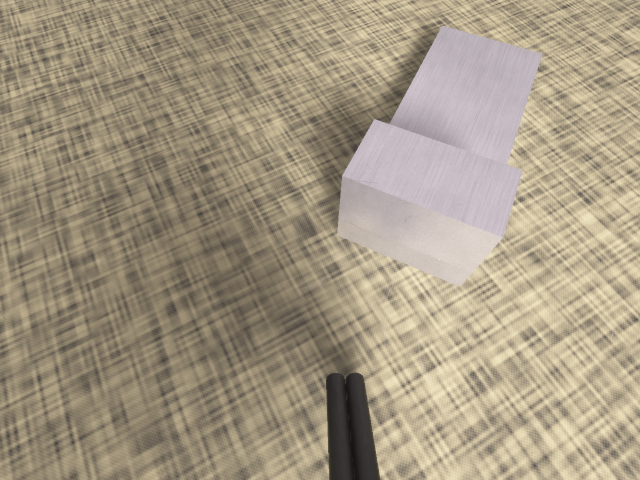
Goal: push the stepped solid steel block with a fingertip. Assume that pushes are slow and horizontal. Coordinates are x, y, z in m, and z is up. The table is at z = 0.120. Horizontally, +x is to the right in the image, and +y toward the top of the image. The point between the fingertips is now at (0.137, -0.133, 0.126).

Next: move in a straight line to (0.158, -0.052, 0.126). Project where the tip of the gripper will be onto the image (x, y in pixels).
(383, 201)

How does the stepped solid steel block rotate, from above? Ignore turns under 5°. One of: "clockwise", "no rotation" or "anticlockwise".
clockwise

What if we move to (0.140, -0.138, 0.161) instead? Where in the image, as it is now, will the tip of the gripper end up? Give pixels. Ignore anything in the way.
(361, 382)

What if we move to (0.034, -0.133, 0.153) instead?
(16, 367)
